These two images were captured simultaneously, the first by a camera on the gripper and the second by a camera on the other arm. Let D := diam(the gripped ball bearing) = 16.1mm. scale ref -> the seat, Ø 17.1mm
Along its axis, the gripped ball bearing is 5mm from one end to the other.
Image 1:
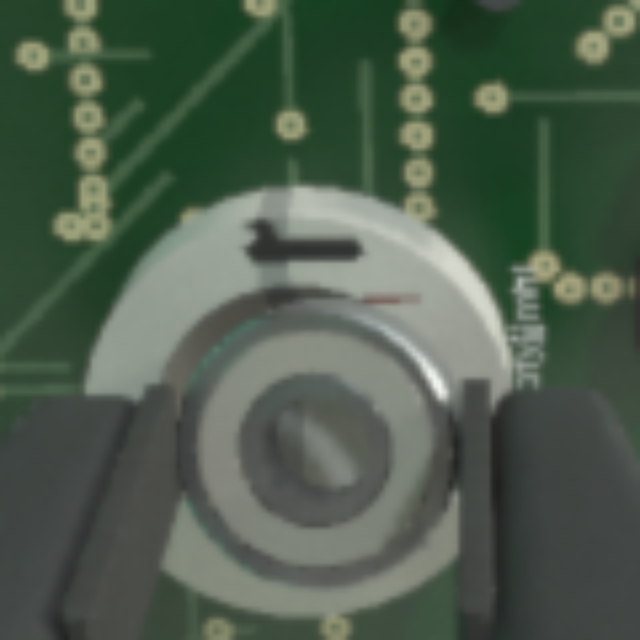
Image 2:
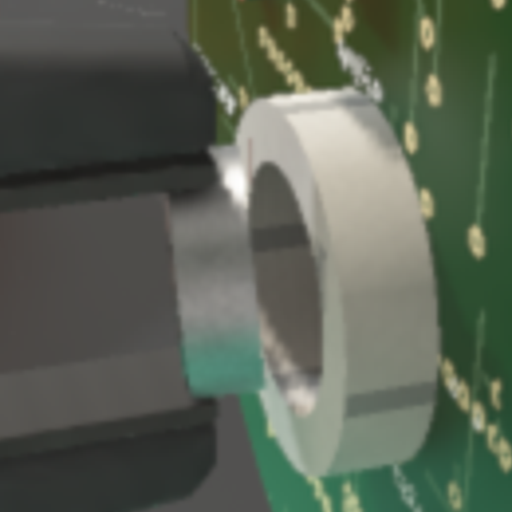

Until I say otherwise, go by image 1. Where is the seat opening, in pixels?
(298, 421)
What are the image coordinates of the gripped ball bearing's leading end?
(329, 435)
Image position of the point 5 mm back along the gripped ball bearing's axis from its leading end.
(314, 450)
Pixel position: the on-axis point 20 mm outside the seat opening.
(269, 570)
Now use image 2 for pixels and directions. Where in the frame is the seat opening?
(282, 288)
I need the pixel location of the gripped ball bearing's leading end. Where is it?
(252, 267)
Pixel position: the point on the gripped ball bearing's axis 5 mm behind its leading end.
(176, 275)
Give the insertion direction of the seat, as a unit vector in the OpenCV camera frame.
[0.94, -0.12, 0.31]
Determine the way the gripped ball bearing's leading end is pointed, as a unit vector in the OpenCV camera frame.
[0.99, -0.11, 0.07]
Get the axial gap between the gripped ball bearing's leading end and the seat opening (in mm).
2.1 mm
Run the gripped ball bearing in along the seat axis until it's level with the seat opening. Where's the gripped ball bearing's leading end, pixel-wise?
(283, 262)
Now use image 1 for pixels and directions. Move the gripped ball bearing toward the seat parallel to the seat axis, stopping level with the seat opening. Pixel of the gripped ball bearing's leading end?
(332, 422)
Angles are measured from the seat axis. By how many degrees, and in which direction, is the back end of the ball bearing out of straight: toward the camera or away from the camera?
12°, toward the camera
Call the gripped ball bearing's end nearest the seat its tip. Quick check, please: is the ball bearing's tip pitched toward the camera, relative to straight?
No
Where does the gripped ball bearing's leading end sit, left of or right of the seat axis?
right
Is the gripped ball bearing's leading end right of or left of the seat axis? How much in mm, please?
right, 1.9 mm
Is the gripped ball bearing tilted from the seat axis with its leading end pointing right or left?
right
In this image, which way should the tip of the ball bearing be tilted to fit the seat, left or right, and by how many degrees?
Left, 8 degrees
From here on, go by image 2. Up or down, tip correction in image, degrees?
Up 2°
